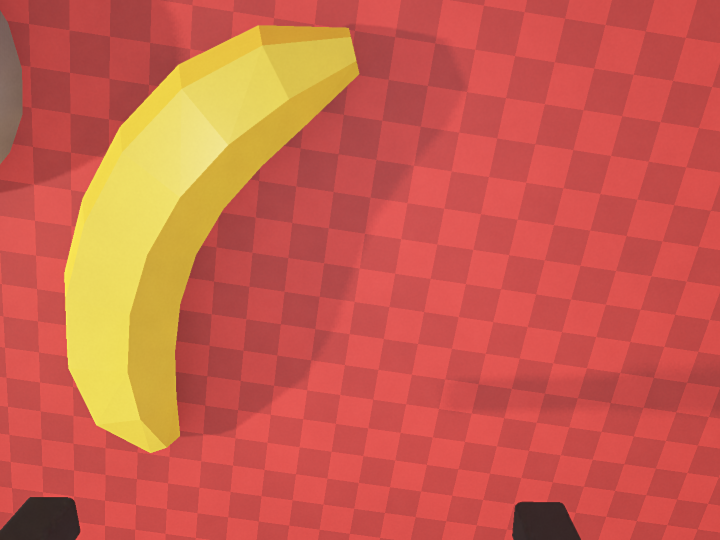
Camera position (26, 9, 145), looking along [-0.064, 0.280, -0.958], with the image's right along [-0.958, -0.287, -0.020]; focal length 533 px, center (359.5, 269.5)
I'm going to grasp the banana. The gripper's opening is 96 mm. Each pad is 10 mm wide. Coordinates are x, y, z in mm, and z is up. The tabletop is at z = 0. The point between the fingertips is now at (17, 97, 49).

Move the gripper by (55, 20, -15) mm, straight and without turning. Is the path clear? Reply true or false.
true
